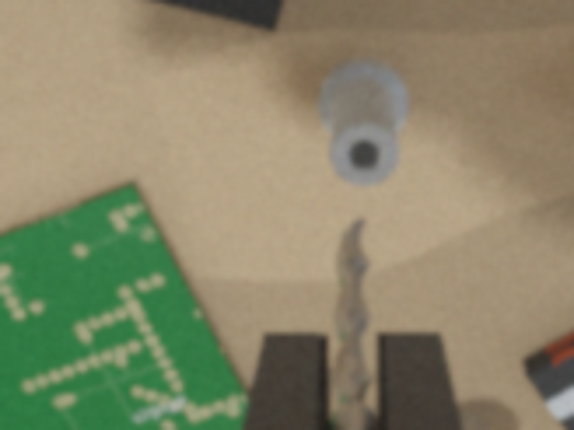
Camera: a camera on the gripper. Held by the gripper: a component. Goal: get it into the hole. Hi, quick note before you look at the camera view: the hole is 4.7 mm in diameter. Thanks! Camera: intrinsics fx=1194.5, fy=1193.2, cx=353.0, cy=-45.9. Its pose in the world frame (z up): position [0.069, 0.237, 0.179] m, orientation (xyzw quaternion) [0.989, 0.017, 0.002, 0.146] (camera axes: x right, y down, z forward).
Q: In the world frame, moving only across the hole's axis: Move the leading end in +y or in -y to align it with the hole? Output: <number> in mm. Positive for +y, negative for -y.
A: -0.7

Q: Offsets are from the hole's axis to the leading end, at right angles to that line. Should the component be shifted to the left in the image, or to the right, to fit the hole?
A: It should be shifted to the right.

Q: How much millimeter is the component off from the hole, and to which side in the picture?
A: 1.5 mm to the left

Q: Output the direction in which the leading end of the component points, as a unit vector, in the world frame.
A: [0.00, 0.00, -1.00]

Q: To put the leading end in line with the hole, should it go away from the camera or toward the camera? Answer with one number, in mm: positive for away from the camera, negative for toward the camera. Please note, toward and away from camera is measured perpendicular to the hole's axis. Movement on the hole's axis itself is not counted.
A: 0.8

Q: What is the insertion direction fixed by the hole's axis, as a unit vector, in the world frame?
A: [0.00, 0.00, -1.00]

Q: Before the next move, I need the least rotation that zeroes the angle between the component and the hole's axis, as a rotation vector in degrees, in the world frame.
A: [0, 0, 0]
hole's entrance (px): (364, 156)
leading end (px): (354, 229)
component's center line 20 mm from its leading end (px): (353, 321)
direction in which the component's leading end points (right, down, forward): [0.00, -0.29, 0.96]
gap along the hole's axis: 22.5 mm
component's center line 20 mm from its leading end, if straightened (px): (353, 321)
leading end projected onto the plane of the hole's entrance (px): (354, 151)
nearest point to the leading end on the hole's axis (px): (365, 235)
